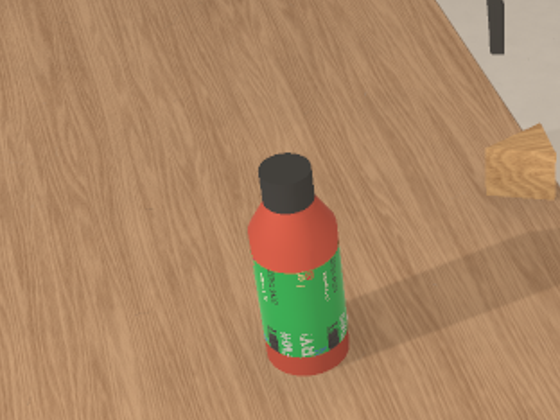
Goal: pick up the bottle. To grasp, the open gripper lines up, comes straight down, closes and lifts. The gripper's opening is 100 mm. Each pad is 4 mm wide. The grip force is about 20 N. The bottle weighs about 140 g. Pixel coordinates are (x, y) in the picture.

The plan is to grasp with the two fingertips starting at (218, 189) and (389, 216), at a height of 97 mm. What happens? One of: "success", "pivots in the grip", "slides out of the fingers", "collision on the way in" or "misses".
slides out of the fingers
